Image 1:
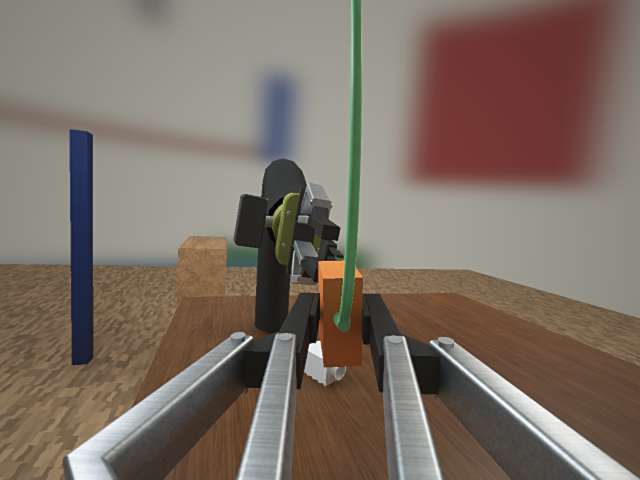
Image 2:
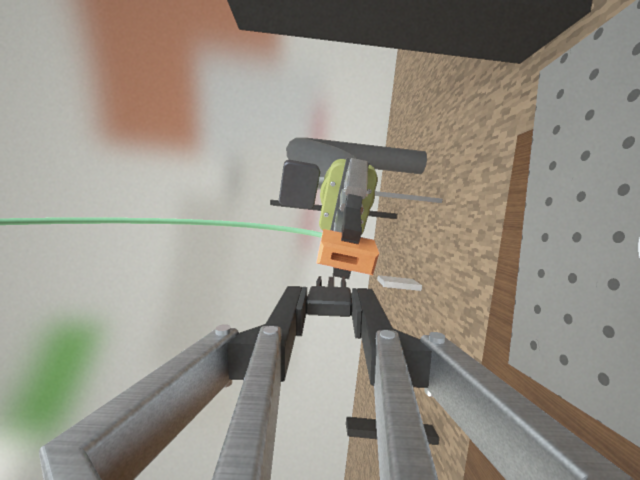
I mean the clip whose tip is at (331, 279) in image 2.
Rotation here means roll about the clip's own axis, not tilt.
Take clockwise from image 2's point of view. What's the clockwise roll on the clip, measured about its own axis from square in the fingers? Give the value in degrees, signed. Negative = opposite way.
0

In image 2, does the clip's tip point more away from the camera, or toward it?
Away
